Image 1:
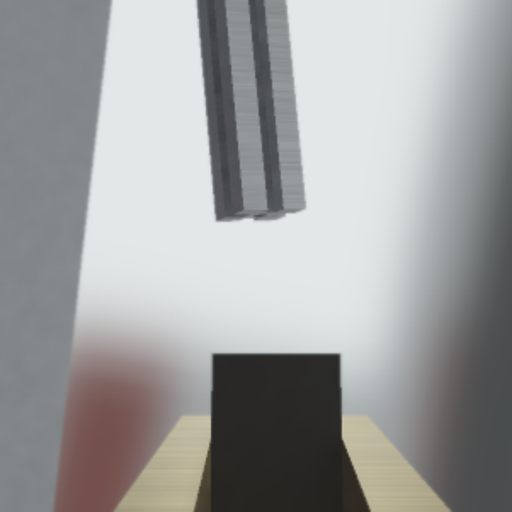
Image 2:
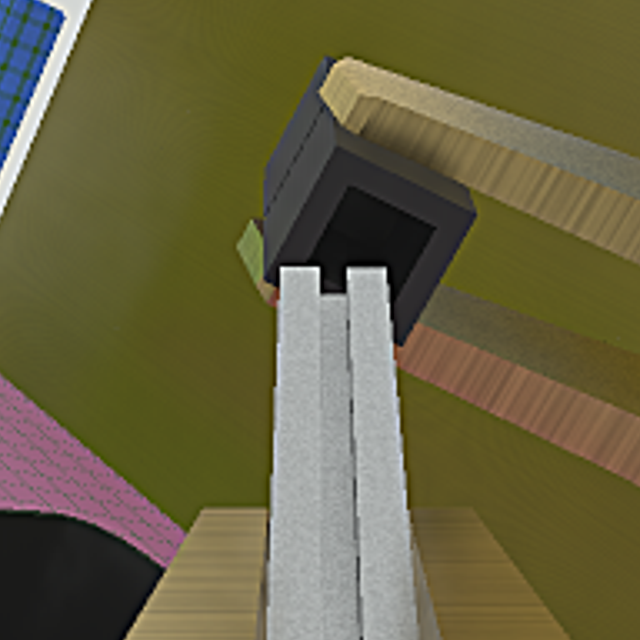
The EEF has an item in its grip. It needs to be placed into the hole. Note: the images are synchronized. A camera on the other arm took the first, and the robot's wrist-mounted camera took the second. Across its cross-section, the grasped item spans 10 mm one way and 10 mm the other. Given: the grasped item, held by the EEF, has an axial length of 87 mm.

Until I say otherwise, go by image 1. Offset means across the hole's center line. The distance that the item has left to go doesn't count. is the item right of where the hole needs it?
no
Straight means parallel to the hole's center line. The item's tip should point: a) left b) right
a
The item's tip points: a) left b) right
b
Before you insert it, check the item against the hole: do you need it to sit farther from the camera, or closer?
Closer
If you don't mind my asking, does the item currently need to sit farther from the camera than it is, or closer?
closer
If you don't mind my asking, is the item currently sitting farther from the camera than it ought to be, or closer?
farther
